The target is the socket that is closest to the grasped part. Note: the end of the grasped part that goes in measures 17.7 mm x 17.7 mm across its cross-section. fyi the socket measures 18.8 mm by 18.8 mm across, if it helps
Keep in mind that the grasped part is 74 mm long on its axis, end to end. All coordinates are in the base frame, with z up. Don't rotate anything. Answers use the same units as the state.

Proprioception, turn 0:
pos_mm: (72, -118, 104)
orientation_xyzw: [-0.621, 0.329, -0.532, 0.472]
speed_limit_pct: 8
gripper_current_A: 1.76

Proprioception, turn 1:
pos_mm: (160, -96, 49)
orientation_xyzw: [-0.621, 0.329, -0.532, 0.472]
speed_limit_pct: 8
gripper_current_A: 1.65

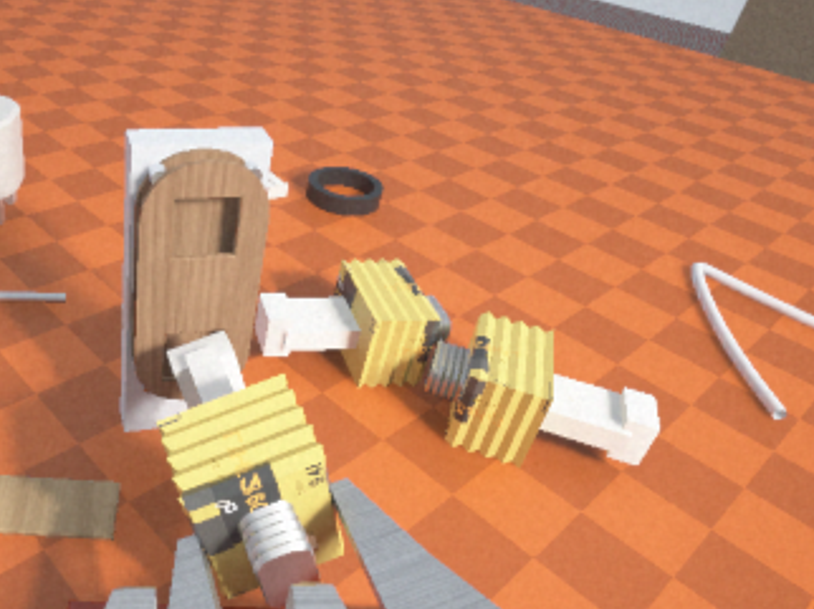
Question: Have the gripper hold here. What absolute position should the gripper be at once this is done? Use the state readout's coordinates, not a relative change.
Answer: (160, -96, 49)
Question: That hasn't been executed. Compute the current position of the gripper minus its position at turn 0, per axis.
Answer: (88, 22, -55)
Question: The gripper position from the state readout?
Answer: (160, -96, 49)
